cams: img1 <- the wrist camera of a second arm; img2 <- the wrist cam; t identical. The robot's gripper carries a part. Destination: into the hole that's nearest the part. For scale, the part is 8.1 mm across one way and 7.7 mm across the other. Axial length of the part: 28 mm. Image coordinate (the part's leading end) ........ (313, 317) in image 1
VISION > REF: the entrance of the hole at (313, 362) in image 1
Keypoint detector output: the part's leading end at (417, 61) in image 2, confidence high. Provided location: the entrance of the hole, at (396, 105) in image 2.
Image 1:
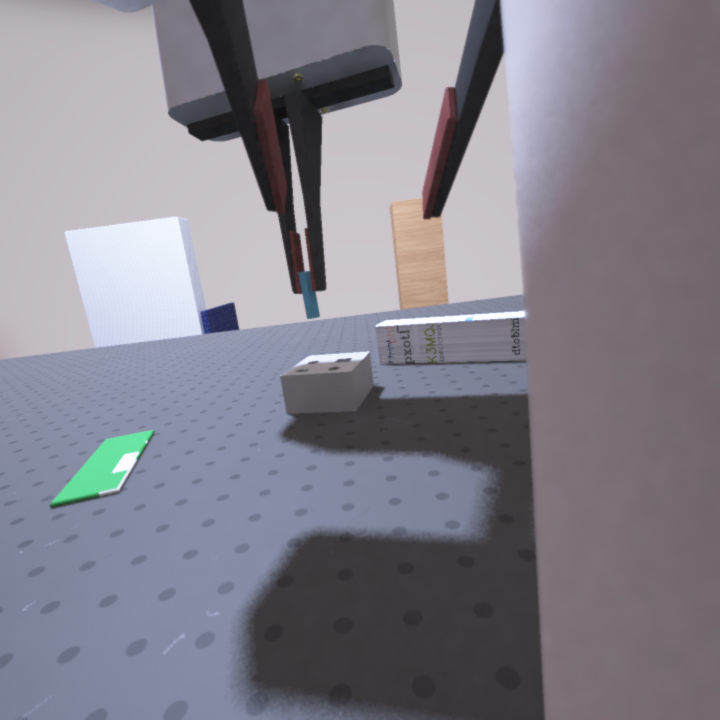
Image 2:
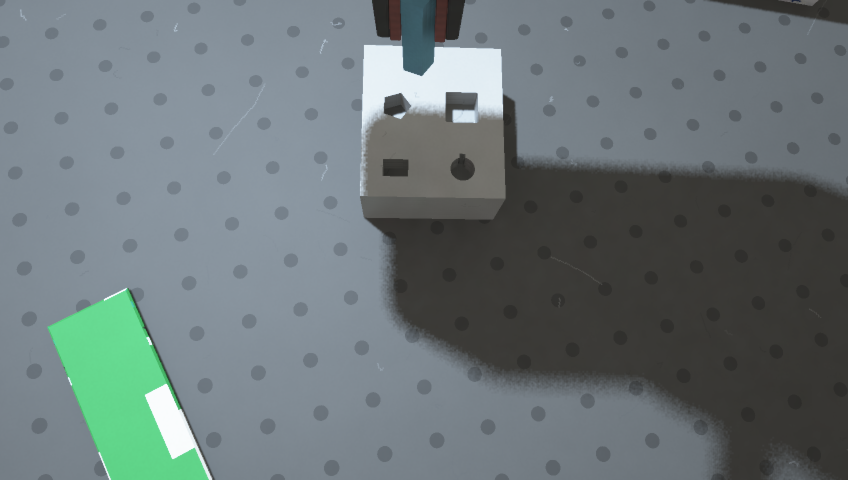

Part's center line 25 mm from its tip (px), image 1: (306, 276)

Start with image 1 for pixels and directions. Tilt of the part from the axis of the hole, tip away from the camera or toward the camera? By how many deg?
Toward, 1°

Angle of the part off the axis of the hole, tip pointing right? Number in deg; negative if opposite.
2

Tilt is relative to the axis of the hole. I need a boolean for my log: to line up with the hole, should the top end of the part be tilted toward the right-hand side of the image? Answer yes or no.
yes
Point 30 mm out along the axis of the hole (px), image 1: (306, 315)
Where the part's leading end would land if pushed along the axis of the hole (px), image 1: (320, 362)
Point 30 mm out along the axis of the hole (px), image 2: (396, 51)
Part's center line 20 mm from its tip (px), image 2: (417, 14)

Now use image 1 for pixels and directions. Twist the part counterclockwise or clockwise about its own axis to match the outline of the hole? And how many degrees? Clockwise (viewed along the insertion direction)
Counterclockwise, 2°
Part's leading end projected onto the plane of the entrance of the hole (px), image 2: (413, 110)

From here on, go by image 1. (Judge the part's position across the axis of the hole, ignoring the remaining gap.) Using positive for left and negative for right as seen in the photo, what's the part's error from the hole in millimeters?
-4.3 mm
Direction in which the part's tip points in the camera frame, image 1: [0.16, 0.97, 0.21]

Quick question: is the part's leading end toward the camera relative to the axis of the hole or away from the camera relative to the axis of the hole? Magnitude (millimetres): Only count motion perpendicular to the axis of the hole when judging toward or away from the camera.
Toward, 3.4 mm

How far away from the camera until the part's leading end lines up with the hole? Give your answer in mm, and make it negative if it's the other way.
3.4
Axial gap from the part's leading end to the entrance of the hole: 28.2 mm
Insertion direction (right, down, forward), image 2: [-0.05, 0.23, 0.97]

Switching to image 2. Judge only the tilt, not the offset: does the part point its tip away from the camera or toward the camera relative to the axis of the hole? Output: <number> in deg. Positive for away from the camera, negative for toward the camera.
0
